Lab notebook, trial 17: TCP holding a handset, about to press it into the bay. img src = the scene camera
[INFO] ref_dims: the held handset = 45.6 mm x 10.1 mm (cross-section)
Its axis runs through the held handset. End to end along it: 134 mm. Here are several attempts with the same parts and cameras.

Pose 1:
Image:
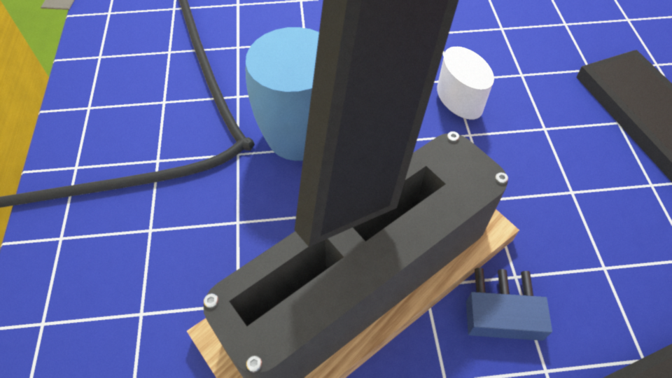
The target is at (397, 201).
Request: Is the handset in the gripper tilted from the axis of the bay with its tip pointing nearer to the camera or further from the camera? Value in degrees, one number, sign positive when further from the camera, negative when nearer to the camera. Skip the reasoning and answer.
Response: -16
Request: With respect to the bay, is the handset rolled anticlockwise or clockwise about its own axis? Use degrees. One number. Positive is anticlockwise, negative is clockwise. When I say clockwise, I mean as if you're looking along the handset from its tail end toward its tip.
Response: -3
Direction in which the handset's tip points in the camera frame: [-0.14, 0.75, 0.65]
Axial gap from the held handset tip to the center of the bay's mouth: 15.4 mm

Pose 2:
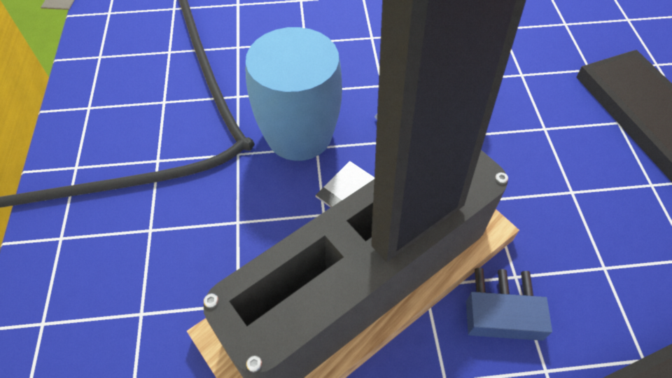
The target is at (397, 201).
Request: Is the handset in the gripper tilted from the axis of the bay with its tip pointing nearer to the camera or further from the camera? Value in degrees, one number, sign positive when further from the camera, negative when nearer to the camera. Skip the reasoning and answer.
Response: -2
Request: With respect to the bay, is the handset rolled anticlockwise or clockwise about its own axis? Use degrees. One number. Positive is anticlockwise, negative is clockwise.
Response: -1
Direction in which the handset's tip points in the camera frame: [0.03, 0.58, 0.81]
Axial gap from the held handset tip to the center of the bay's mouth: 1.1 mm

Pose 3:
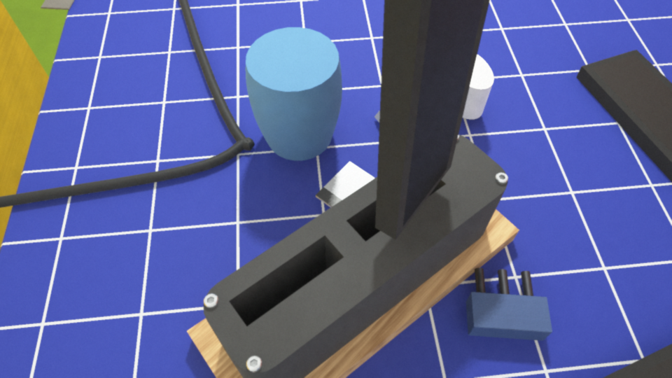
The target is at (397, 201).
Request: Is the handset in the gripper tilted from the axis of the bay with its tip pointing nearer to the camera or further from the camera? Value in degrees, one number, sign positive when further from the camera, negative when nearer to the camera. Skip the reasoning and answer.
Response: 0
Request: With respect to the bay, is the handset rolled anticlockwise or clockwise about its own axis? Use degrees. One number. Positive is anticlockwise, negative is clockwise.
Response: 15
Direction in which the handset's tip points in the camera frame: [0.04, 0.57, 0.82]
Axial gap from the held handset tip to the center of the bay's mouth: 9.4 mm

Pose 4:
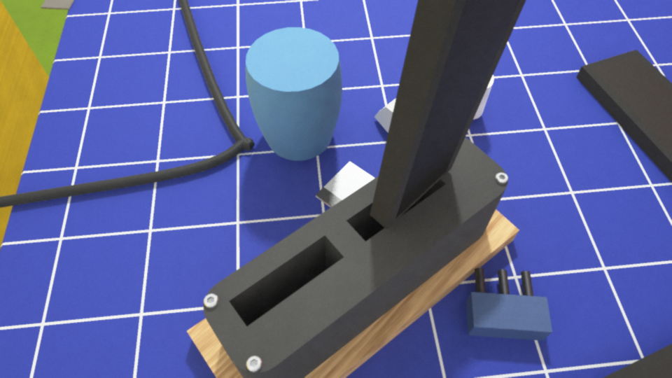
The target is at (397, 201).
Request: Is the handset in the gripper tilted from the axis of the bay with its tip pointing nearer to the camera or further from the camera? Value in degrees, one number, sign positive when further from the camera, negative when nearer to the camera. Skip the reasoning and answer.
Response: 3
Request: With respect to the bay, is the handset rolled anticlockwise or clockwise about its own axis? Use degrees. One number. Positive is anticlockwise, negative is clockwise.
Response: 7
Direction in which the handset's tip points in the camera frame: [-0.05, 0.50, 0.86]
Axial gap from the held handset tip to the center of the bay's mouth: 0.6 mm

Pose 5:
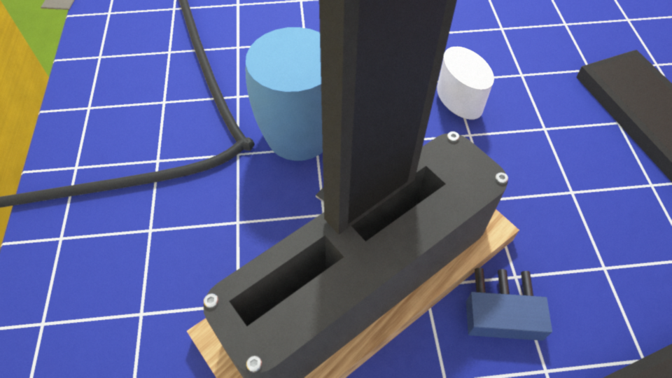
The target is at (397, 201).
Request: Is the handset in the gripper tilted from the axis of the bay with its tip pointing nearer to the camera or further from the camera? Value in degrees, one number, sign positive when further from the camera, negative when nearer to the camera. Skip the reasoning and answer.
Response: 0
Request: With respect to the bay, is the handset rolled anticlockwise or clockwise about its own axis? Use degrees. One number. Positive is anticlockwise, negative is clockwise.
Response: 1
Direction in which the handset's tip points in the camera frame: [-0.01, 0.55, 0.83]
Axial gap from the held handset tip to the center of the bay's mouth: 0.2 mm

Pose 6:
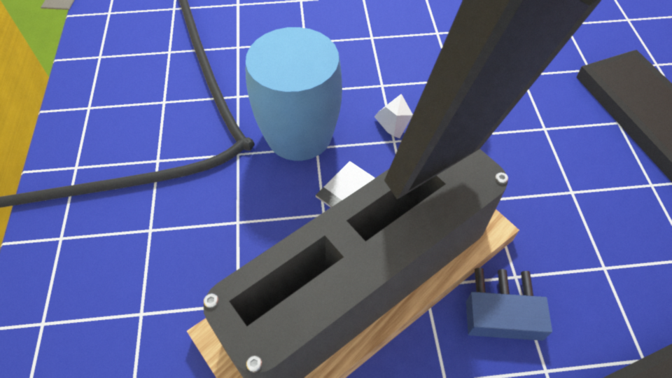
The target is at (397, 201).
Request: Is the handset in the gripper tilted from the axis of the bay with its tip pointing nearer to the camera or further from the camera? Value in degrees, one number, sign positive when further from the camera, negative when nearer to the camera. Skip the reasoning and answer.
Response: 14
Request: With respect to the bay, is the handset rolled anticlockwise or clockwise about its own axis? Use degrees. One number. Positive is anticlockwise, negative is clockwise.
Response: -5
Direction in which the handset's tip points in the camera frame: [-0.06, 0.32, 0.95]
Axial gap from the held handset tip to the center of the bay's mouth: 13.2 mm

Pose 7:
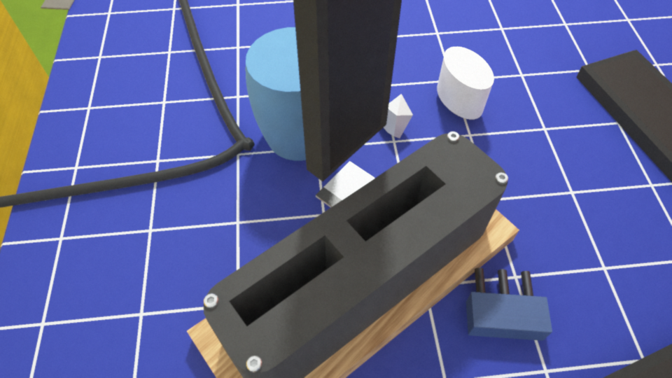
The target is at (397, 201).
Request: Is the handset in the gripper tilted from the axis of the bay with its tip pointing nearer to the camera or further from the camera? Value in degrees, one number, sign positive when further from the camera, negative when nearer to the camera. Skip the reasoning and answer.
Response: 0
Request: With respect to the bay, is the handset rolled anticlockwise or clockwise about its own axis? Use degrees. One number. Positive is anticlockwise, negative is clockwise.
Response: 10
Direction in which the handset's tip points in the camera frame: [0.00, 0.55, 0.83]
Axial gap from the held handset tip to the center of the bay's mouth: 5.2 mm

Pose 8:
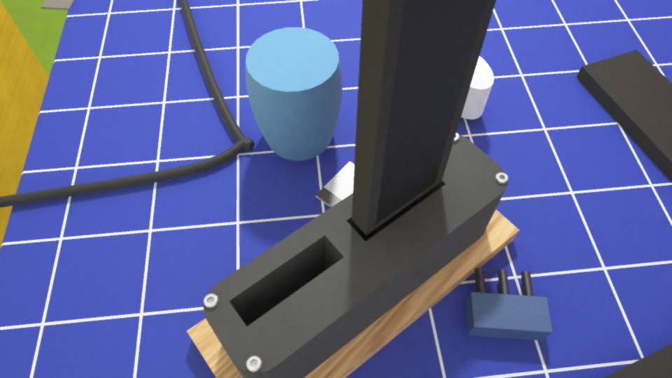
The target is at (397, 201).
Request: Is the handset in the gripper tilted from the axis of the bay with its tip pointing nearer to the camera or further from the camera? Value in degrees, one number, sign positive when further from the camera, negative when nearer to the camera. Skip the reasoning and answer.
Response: 0
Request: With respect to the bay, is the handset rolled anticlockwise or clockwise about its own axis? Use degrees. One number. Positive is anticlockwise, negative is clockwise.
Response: 0
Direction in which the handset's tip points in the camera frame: [0.00, 0.55, 0.83]
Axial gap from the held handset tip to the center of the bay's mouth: 0.2 mm
